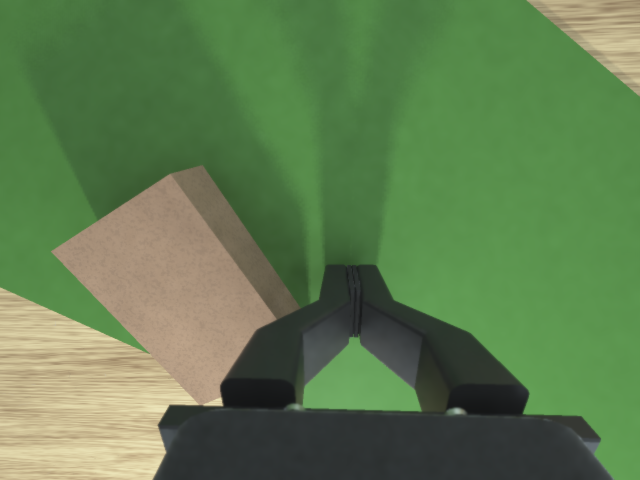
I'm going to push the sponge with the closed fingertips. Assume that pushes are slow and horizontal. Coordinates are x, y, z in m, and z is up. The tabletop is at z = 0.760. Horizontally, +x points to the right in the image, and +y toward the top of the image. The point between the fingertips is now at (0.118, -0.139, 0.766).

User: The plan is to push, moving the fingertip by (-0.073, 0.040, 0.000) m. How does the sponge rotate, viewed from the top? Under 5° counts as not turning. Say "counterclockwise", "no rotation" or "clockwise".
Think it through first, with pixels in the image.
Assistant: The push goes from (350, 286) to (177, 197).
In the image, it goes mostly left.
The center of mass is at (201, 293). Projected to the push's height, it's at (207, 284).
The push's line passes above the center of mass.
Pushing left, above the center of mass, turns it counterclockwise.
Answer: counterclockwise

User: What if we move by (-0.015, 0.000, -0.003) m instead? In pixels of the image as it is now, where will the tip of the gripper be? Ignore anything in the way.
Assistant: (317, 282)

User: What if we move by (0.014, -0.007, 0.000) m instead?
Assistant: (379, 300)

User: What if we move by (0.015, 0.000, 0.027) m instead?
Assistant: (396, 323)
